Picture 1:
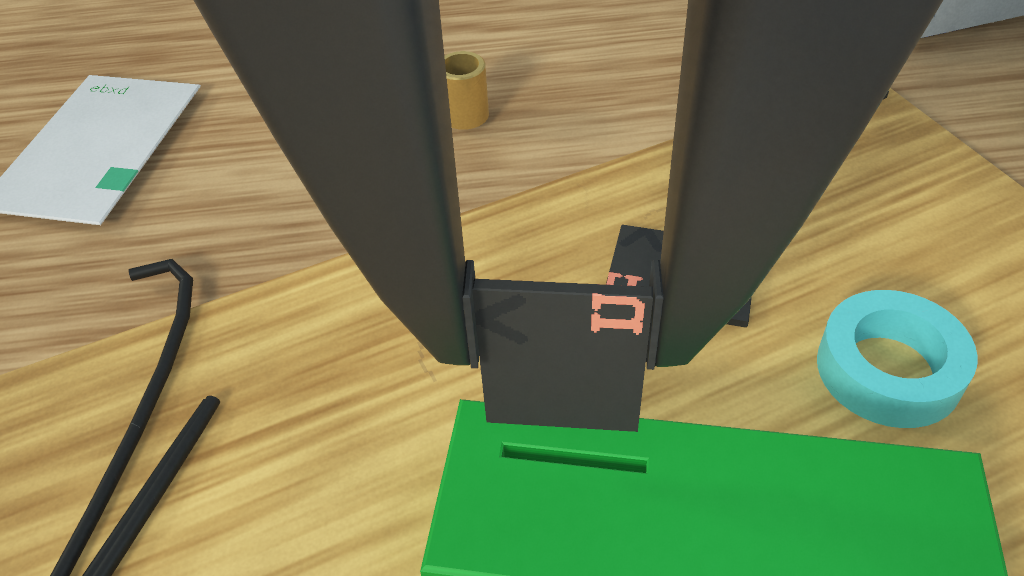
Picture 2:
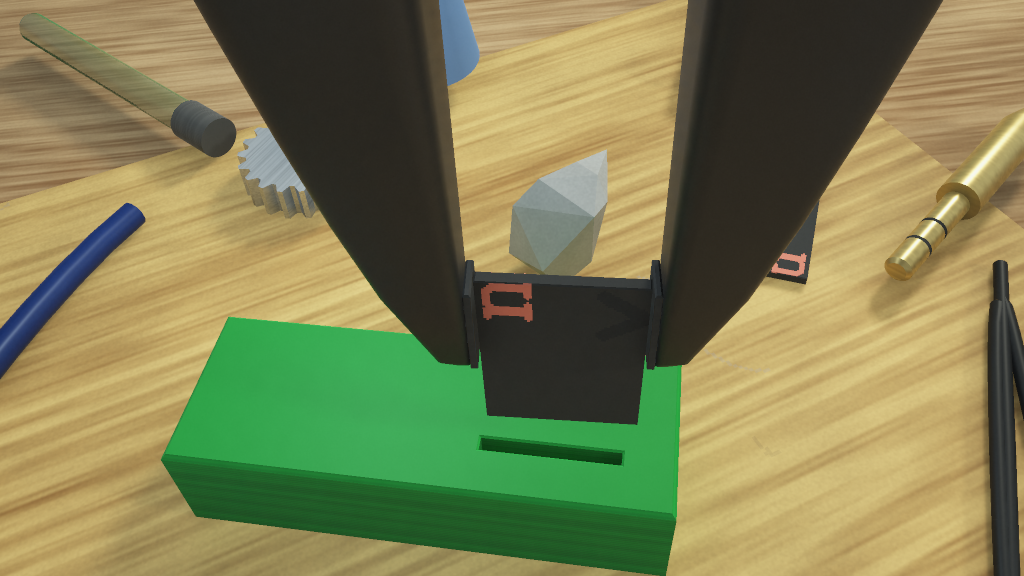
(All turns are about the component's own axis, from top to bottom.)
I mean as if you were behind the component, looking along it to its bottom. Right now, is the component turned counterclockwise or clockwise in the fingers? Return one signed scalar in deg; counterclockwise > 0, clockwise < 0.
-3
